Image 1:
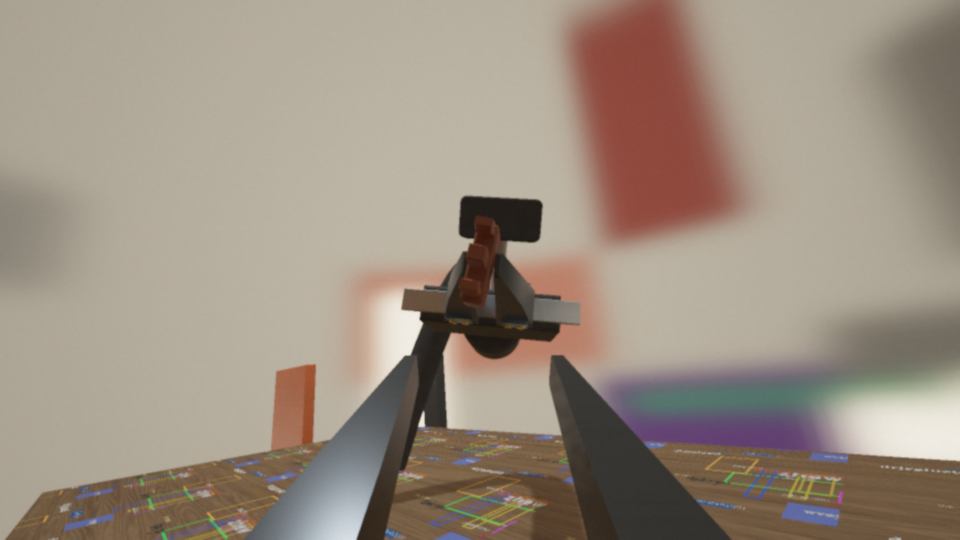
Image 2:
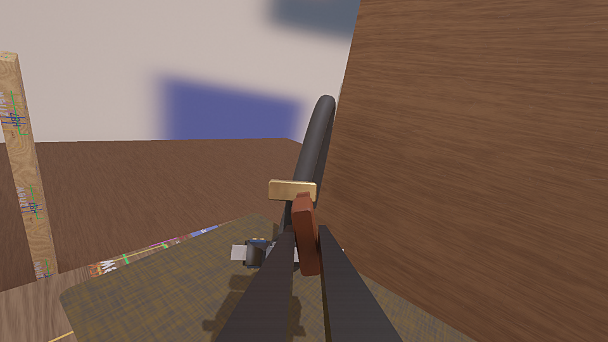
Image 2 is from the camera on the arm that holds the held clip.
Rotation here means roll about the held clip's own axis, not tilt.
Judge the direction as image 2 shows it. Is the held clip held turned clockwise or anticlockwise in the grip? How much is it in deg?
Anticlockwise, 8°

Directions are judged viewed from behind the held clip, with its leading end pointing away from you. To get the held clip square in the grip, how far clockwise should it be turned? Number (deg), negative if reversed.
8

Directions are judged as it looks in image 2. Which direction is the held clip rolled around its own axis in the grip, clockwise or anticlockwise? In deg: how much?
Anticlockwise, 8°

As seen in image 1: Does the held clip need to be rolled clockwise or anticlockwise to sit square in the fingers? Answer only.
Anticlockwise
